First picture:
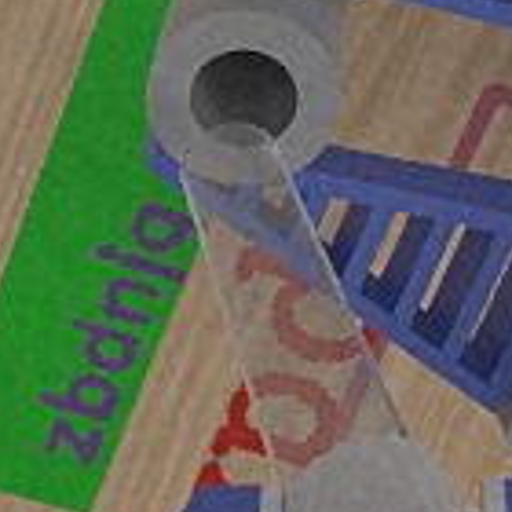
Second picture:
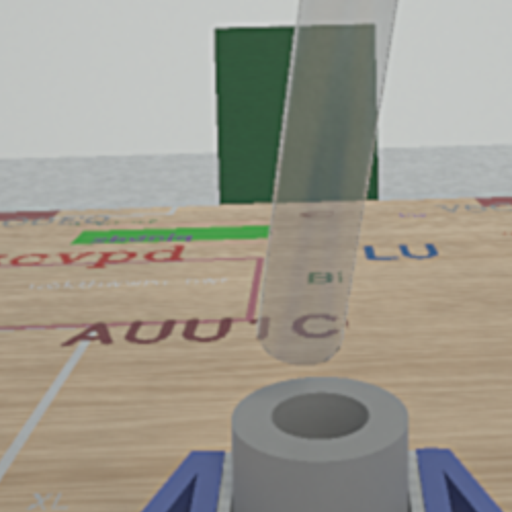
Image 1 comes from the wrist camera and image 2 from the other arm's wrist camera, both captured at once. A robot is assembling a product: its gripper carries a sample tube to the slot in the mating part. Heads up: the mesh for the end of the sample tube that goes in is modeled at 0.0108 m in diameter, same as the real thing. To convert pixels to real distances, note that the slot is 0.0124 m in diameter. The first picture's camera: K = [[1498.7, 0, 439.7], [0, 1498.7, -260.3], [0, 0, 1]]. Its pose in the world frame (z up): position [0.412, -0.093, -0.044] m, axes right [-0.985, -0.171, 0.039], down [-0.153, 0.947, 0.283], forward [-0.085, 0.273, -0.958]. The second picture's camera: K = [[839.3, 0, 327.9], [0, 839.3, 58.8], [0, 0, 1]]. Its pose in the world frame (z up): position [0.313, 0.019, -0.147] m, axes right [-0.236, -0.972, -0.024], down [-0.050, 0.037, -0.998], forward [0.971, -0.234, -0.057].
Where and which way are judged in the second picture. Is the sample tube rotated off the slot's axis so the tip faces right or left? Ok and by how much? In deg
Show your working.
Tip at [298, 340]
30 mm back along its center line: [331, 118]
If it were straight, that would be at [297, 102]
The difference has a component of 33.6 px right
At about 8.4 px/mm, that's 33.6 / 8.4 = 4.0 mm
Its tail end leans asin(4.0 / 30) = 8° that way, so its tip points left
Final answer: 8 degrees left

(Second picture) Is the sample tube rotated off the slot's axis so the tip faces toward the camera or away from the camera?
away

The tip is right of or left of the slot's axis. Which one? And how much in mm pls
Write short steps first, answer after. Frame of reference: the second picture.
Tip at [298, 340], slot at [320, 414]
Gap along the axis ≈ 9.6 mm
Pushed straight in, it lands at [299, 415]
Its miss has a component of 21.2 px left
Scale that way ≈ 7.95 px/mm
Offset = 21.2 / 7.95 = 2.7 mm
Final answer: 2.7 mm left
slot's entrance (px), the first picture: [243, 99]
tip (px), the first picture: [229, 164]
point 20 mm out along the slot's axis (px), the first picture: [227, 196]
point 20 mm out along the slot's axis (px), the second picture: [319, 258]
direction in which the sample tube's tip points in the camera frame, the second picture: [-0.13, 0.95, 0.29]
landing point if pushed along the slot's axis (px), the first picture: [237, 119]
